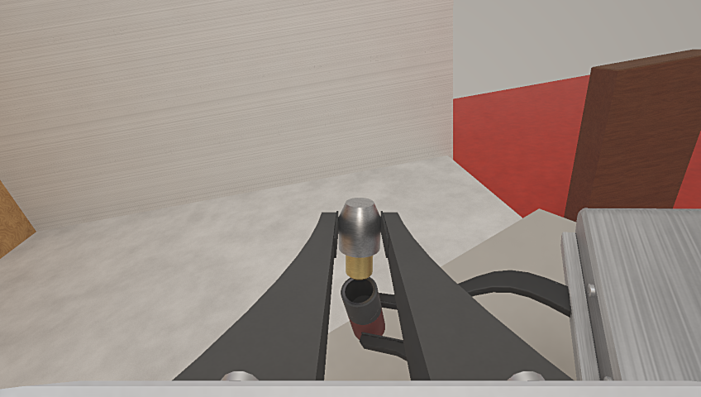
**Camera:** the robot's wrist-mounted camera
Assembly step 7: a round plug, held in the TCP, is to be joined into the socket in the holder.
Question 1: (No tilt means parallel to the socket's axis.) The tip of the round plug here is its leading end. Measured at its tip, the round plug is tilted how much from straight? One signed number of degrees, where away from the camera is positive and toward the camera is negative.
-18°
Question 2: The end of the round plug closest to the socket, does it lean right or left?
It leans left.
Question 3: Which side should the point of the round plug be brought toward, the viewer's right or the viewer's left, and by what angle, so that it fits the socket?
The viewer's right, 13°
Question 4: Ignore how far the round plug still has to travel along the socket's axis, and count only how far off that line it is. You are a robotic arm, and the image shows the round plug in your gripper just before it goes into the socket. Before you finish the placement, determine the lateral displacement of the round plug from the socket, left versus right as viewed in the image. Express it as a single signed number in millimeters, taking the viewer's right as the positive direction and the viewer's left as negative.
+1.8 mm
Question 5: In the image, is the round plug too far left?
No
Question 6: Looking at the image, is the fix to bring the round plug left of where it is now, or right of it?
The fix is to bring it left.
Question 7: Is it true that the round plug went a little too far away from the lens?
Yes
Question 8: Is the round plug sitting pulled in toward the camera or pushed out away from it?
Pushed out away from the camera, 4.6 mm.
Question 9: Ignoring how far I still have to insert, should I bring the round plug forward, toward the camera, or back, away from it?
I should bring it forward.
